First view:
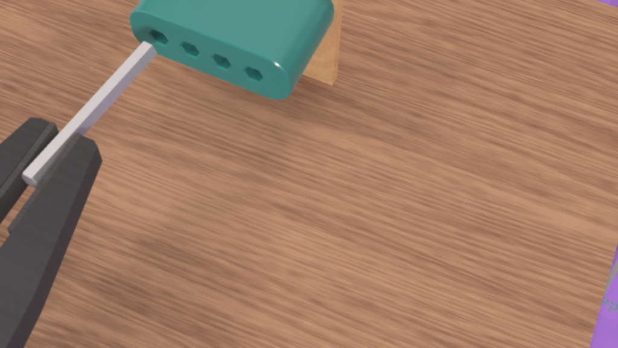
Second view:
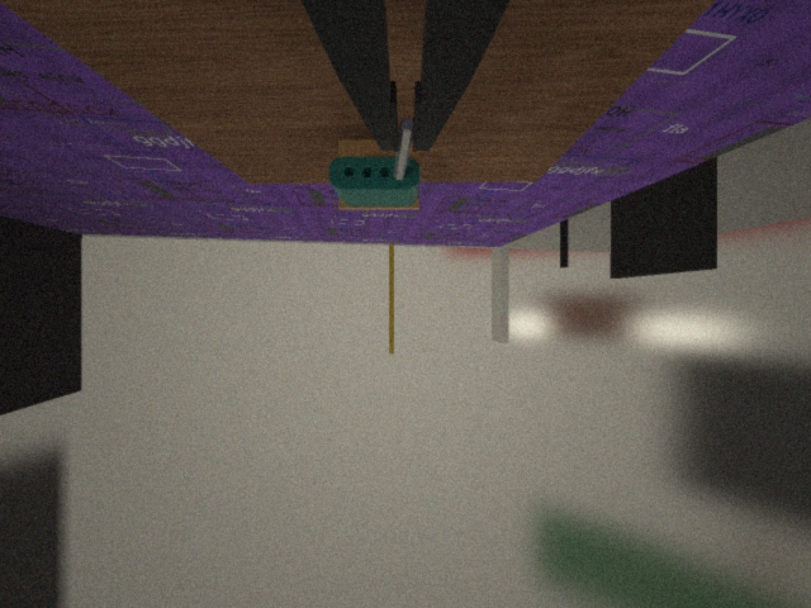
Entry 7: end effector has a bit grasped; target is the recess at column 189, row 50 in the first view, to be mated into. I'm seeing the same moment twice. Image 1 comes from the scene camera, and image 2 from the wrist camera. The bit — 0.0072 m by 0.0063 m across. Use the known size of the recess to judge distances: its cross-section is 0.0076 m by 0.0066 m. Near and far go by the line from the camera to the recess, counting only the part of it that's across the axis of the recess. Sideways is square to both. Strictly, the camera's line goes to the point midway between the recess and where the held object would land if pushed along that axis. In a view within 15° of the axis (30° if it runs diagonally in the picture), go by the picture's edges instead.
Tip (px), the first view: (149, 48)
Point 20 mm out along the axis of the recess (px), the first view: (161, 91)
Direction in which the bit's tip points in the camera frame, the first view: [0.49, -0.71, 0.50]
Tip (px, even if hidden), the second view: (398, 175)
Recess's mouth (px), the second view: (385, 171)
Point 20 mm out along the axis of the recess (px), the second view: (383, 157)
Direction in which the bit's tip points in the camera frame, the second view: [-0.08, -0.05, 0.99]
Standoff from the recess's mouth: 9.9 mm
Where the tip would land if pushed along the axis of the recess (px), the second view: (399, 181)
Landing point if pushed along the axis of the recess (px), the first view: (163, 28)
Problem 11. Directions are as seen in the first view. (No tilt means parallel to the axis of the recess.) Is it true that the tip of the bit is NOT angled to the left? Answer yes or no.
yes
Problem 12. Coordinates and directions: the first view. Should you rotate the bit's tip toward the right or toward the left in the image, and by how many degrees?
Toward the left, 5.7°
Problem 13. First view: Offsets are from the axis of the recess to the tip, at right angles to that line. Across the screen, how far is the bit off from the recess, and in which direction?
11.8 mm to the left
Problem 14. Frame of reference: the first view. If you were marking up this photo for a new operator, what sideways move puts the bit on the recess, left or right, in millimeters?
Right, 11.8 mm
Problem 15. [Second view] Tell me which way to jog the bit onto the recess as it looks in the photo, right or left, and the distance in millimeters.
Left, 8.9 millimeters
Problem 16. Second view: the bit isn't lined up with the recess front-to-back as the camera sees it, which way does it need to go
back, away from the camera
